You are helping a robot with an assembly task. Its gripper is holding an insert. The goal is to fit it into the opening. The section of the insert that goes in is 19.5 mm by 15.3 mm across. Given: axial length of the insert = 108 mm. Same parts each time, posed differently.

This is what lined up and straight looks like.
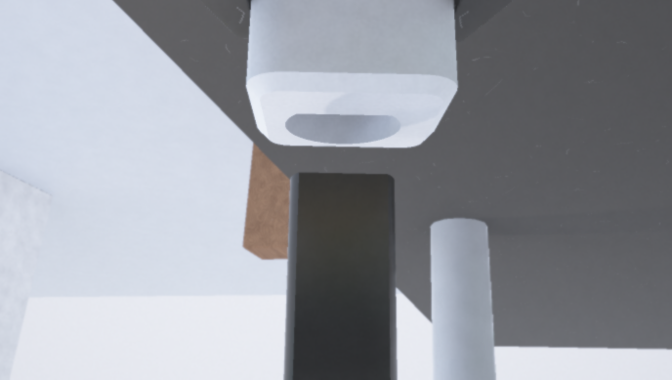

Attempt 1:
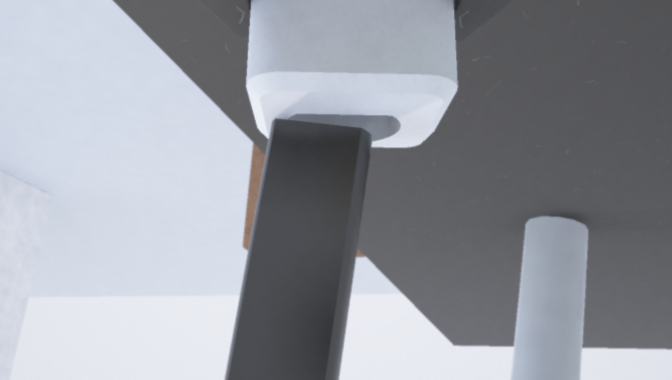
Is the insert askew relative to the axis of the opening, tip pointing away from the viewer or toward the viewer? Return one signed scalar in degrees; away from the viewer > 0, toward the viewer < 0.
-2
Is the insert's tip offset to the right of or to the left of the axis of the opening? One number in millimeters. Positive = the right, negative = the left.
-4.0
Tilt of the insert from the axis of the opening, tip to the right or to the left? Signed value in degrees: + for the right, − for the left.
8
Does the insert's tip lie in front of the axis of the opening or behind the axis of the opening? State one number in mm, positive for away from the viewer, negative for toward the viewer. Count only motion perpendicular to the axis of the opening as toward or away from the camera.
-1.0
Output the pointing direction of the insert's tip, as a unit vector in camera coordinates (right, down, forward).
[0.16, -0.95, 0.26]

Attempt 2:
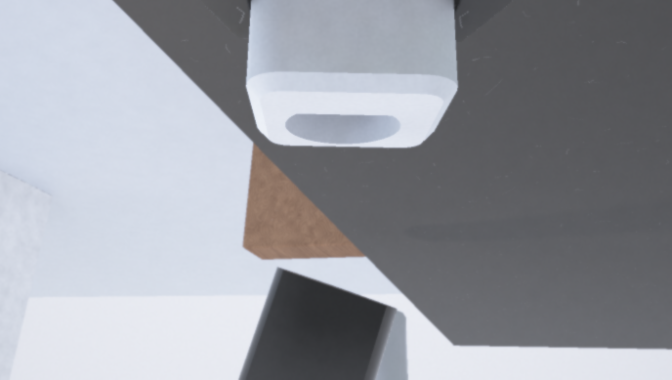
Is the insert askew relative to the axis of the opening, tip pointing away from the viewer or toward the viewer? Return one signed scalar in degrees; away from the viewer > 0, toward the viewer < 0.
-5
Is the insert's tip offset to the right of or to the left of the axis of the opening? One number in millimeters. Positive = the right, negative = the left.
-0.7
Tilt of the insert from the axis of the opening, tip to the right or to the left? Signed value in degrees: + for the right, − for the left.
18
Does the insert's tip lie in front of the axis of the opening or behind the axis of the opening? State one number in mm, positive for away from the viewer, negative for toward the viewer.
-15.5
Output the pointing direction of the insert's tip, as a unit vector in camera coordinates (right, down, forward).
[0.32, -0.93, 0.18]

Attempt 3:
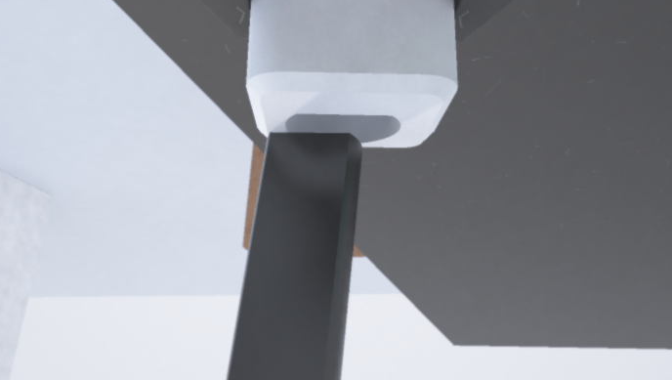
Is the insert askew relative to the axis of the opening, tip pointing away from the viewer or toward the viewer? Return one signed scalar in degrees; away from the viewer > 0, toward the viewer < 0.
10
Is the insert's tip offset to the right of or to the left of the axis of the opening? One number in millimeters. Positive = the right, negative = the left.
-5.5
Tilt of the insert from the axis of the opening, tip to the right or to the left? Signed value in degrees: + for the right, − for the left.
5
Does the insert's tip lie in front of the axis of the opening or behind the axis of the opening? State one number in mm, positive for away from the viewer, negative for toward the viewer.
7.3
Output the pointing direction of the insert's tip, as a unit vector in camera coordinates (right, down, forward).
[0.12, -0.89, 0.45]

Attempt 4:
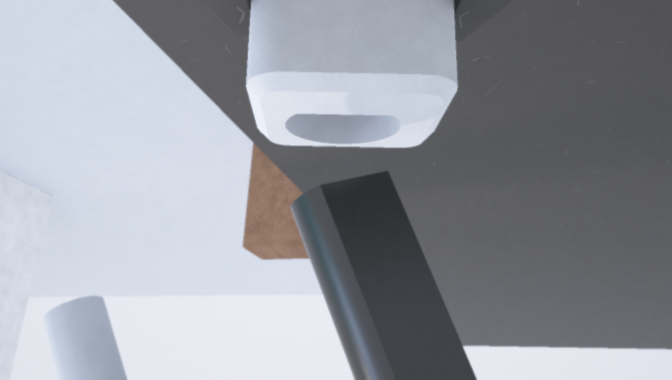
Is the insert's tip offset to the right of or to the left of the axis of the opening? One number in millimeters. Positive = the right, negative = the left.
-0.5
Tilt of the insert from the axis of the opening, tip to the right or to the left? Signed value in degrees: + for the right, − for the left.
-22
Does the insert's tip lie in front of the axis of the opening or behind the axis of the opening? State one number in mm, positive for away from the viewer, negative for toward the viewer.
-0.5
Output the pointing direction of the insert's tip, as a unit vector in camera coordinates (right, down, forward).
[-0.35, -0.89, 0.28]

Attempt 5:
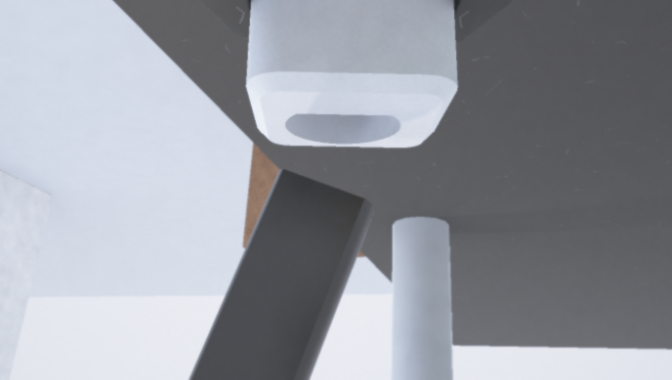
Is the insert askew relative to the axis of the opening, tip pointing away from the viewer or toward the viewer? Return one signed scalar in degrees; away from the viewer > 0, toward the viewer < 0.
-1
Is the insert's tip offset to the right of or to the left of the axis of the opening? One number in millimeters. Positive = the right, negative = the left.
-2.9
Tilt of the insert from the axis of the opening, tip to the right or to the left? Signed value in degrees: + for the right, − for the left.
21
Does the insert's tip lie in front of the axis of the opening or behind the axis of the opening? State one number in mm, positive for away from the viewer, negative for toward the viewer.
0.7
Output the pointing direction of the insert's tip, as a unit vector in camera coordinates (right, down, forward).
[0.38, -0.89, 0.25]

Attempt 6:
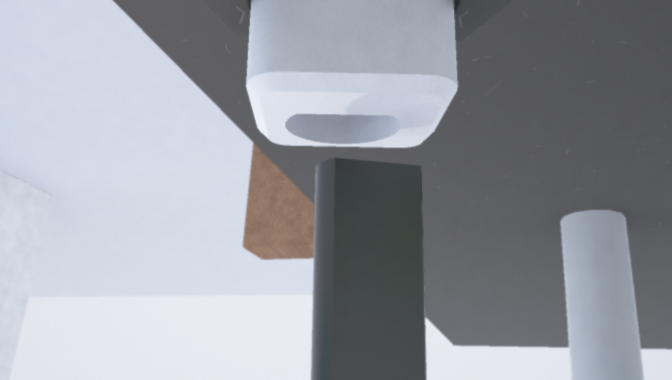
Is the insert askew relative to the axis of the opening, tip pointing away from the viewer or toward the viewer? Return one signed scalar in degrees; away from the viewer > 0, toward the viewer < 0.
0
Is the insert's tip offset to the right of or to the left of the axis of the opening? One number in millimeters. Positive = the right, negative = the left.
4.9
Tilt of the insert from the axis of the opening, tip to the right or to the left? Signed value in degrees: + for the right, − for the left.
0
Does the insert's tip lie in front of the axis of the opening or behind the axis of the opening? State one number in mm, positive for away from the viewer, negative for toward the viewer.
-1.7
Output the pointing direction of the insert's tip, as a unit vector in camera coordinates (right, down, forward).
[0.02, -0.96, 0.29]

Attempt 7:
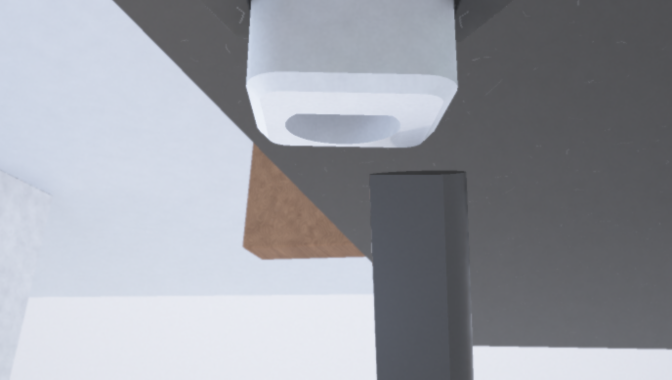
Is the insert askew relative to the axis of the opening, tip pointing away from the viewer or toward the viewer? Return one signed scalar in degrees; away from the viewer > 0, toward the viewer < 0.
-17
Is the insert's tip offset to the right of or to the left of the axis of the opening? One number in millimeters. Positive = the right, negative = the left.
14.6
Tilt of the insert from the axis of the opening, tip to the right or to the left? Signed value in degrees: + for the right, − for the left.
-2
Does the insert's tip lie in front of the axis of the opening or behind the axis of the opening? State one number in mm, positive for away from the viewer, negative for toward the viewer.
10.7
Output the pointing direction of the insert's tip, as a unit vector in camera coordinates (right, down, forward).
[-0.04, -1.00, 0.00]
